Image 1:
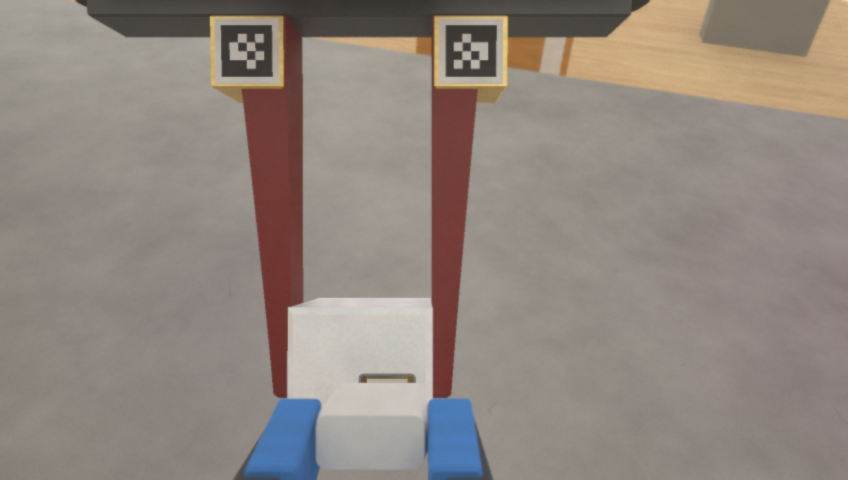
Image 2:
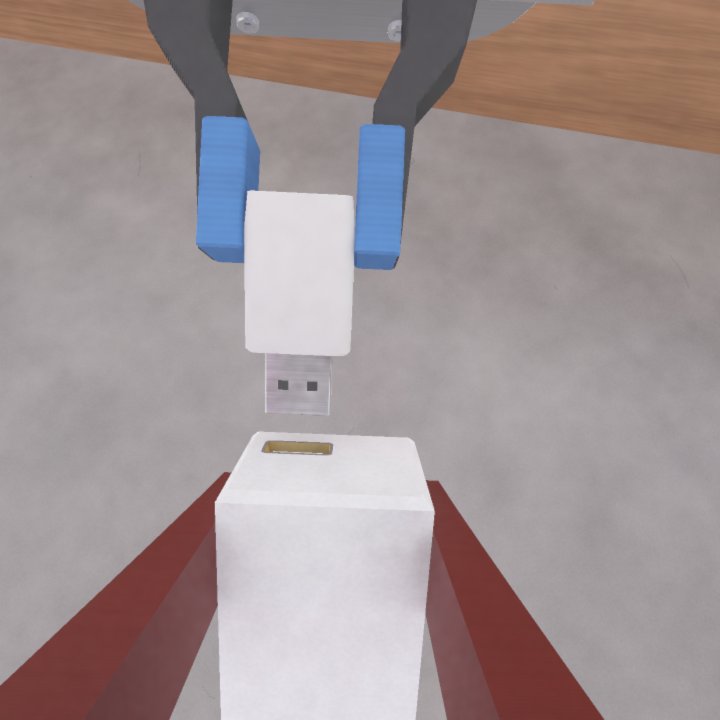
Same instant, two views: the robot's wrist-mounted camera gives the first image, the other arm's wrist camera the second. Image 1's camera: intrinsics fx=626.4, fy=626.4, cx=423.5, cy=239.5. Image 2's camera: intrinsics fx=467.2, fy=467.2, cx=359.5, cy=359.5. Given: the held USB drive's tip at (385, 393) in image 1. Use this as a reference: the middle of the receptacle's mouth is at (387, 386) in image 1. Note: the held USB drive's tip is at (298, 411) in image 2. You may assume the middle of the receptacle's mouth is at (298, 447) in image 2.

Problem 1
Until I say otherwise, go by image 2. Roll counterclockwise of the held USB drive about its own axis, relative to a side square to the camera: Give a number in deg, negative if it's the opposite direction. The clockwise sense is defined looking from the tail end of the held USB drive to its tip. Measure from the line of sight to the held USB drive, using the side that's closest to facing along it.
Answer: -7
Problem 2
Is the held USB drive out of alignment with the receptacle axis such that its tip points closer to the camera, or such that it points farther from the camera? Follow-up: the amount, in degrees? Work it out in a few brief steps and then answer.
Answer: If it were straight, the held USB drive would be seen about 70° from end-on
It's seen about 70° from end-on
Its tail end leans 70 - 70 = 0°
Final answer: 0°
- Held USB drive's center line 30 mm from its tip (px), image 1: (374, 428)
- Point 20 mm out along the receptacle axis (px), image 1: (381, 405)
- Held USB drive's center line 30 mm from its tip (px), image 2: (301, 249)
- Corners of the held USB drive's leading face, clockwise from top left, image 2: (269, 405), (330, 408), (329, 416), (264, 413)
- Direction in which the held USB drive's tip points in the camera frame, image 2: [-0.05, 0.97, 0.23]
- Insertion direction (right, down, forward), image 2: [-0.05, 0.97, 0.23]
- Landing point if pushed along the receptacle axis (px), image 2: (298, 447)
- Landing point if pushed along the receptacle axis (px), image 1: (387, 386)
